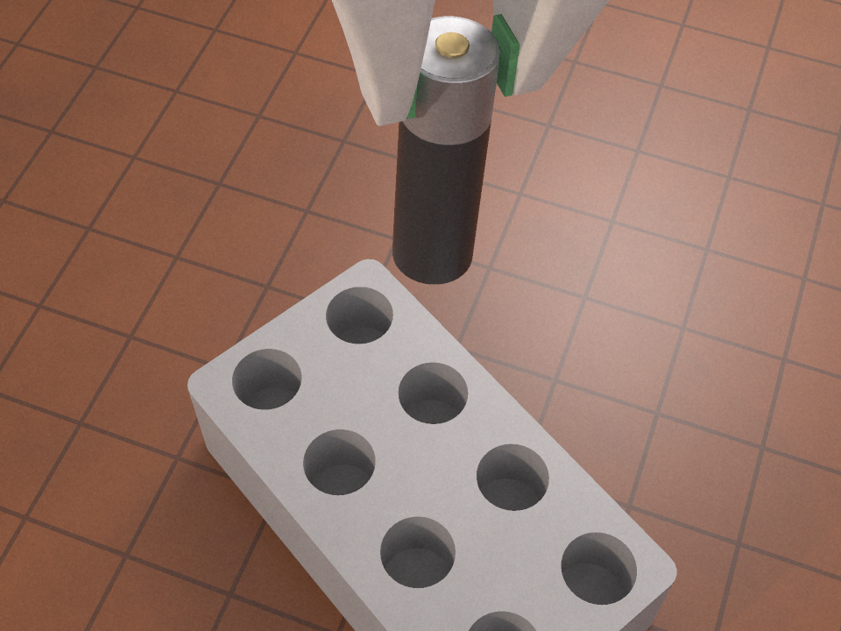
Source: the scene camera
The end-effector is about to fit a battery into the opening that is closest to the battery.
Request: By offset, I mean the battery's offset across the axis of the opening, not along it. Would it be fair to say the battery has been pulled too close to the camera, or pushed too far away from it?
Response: pulled
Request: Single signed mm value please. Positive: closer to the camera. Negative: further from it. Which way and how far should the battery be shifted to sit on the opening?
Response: -0.7
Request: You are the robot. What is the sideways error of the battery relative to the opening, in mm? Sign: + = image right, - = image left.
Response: -1.5 mm
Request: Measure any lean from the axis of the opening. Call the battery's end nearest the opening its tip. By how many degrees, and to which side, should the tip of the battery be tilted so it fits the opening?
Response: 2° to the right
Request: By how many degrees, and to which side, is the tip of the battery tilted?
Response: 2° to the left
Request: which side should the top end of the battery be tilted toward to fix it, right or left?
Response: left
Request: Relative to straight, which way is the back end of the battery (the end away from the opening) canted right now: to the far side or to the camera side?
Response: Far side
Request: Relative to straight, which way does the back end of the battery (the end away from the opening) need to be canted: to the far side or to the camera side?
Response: Camera side
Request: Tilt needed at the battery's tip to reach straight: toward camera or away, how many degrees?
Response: Away, 4°
